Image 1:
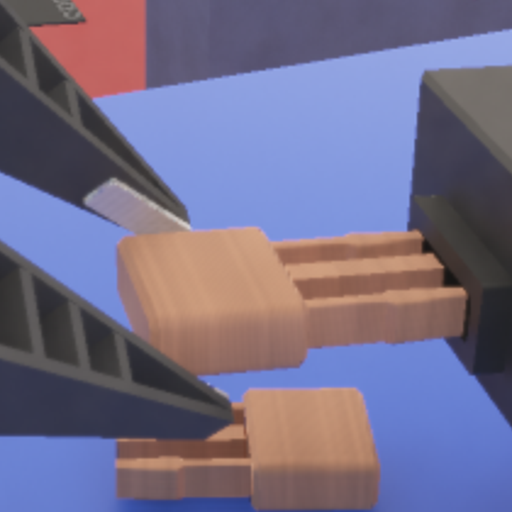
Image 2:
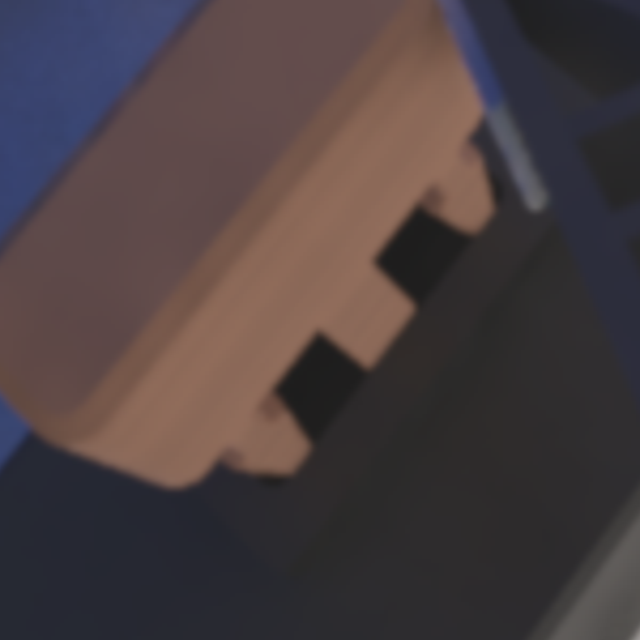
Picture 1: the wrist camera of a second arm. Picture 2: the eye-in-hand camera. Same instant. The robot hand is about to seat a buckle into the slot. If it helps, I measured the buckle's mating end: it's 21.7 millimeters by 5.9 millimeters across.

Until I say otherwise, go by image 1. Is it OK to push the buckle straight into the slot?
Yes. It's lined up and straight, so guide it straight in.
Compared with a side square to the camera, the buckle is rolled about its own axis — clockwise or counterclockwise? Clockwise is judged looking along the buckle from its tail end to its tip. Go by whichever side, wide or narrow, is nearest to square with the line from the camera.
clockwise
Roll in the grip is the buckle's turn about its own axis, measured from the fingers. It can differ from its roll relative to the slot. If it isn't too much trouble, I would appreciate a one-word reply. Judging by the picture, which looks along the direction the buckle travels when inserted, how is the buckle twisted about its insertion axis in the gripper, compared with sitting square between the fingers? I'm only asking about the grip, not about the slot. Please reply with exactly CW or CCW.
CCW
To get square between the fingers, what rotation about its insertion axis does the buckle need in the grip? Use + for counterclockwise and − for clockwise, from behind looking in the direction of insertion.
-28°
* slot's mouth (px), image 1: (440, 283)
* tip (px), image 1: (439, 281)
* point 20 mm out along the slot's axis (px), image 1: (289, 295)
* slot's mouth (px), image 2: (353, 302)
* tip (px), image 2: (355, 305)
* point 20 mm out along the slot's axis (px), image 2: (281, 236)
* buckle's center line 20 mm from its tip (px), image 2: (284, 240)
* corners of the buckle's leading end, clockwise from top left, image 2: (418, 143), (495, 207), (288, 477), (213, 404)
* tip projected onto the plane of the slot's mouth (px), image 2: (355, 306)
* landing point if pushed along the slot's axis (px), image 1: (440, 281)
